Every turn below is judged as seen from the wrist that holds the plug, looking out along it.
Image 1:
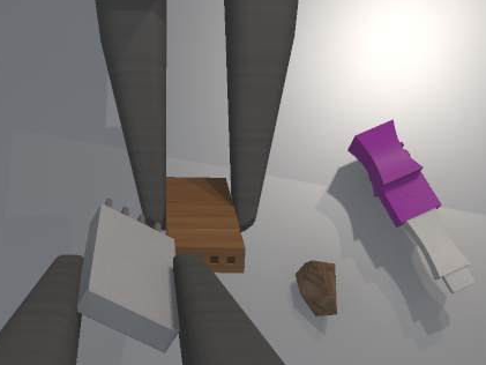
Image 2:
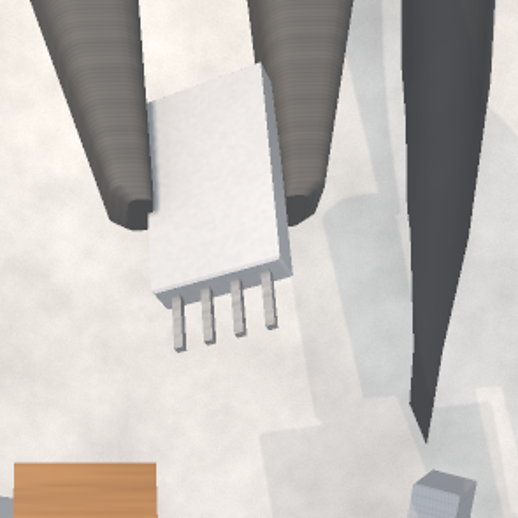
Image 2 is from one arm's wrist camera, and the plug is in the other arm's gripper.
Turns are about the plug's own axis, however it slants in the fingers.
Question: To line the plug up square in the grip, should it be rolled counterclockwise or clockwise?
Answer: counterclockwise
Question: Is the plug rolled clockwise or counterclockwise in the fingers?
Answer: clockwise
